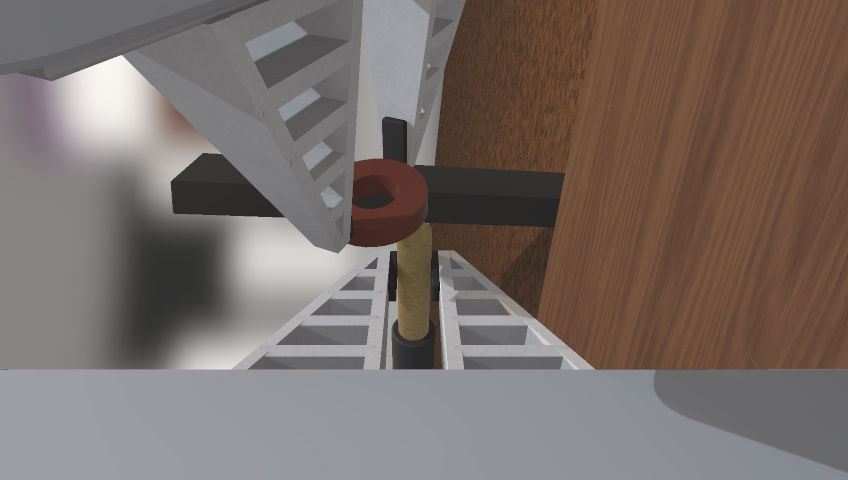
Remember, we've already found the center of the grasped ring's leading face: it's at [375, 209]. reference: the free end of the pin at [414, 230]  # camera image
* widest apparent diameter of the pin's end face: 36 px
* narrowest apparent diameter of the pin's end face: 22 px
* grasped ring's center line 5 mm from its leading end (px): [372, 193]
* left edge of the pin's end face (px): [396, 231]
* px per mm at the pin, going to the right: 3.8
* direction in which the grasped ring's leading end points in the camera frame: [0.04, 0.72, 0.70]
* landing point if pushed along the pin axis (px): [376, 244]

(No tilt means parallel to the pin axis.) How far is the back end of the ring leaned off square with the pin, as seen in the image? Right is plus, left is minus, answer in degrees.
-3.1°

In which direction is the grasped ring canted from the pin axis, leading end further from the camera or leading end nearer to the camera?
further

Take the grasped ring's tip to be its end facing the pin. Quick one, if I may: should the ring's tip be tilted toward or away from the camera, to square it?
Toward

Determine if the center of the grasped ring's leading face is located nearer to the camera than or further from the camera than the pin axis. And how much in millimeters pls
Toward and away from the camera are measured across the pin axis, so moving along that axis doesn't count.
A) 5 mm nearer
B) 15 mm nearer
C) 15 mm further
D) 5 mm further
A

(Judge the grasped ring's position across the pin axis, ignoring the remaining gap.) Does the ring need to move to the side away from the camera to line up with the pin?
Yes
